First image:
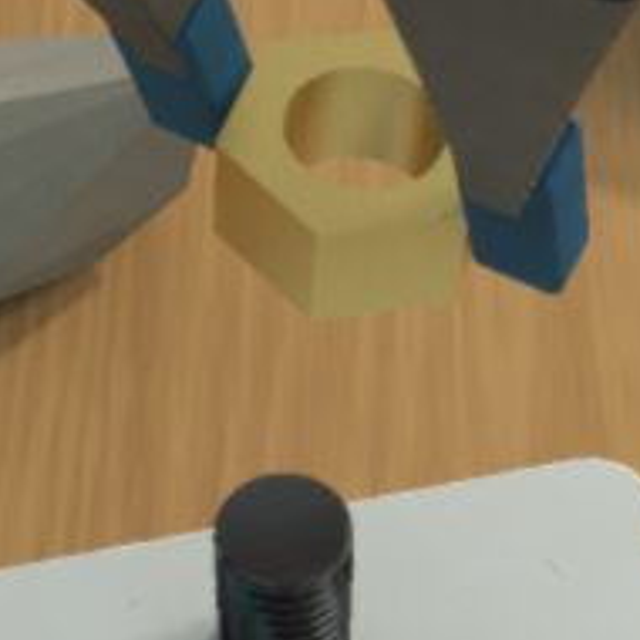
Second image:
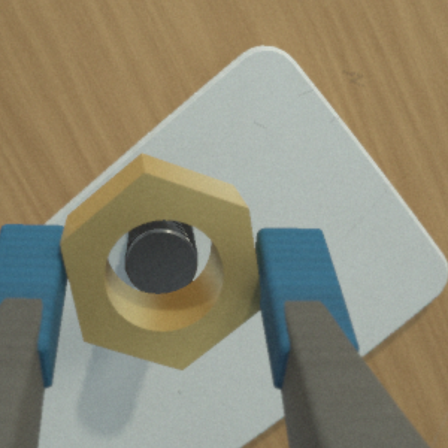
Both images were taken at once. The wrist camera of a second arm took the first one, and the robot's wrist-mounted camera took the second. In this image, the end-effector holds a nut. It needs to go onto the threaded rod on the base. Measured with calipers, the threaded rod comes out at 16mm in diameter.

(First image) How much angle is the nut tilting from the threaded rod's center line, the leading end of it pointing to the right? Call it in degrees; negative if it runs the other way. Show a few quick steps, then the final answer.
Leading end at [355, 216]
10 mm back along its center line: [362, 151]
If it were straight, that would be at [357, 149]
The difference has a component of 4.9 px to the right
At about 10.06 px/mm, that's 4.9 / 10.06 = 0.5 mm
Its rear end leans asin(0.5 / 10) = 3° that way, so its leading end points to the left
Answer: -3
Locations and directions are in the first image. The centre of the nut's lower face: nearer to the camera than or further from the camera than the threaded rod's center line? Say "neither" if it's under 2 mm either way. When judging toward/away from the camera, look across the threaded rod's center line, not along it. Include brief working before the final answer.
The first image: leading end at [355, 216], threaded rod at [283, 526]
The second image: leading end at [158, 245], threaded rod at [161, 264]
Let g be the gap along the axis, d the offset away from the first image's camera, and s the offset to the right in the first image
s ≈ 7.1 mm
In the first image it looks 31.8 mm out along the axis: 0.55 g + 0.83 d - 0.02 s = 31.8
In the second image it looks -3.0 mm out along the axis: 0.35 g - 0.84 d - 0.43 s = -3.0
Solving: g = 35.7 mm, d = 14.8 mm
Answer: further
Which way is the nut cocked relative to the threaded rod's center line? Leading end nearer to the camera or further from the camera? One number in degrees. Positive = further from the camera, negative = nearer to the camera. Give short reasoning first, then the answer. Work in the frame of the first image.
Leading end at [355, 216]
10 mm back along its center line: [362, 151]
If it were straight, that would be at [357, 149]
The difference has a component of 1.9 px nearer to the camera
At about 7.32 px/mm, that's 1.9 / 7.32 = 0.3 mm
Its rear end leans asin(0.3 / 10) = 2° that way, so its leading end points further from the camera
Answer: +2
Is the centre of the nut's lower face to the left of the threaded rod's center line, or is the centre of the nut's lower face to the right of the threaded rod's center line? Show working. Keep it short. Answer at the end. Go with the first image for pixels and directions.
Leading end at [355, 216], threaded rod at [283, 526]
Gap along the axis ≈ 35.5 mm
Pushed straight on, it lands at [348, 420]
Its miss has a component of 62.8 px to the right
Scale that way ≈ 8.86 px/mm
Offset = 62.8 / 8.86 = 7.1 mm
Answer: right
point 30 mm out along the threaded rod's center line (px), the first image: [283, 360]
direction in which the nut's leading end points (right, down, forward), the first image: [-0.11, 0.61, 0.78]
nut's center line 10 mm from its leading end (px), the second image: [162, 268]
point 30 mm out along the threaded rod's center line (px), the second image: [162, 325]
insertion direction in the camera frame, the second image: [-0.06, -0.25, 0.97]
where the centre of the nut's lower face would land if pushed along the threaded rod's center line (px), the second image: [158, 189]
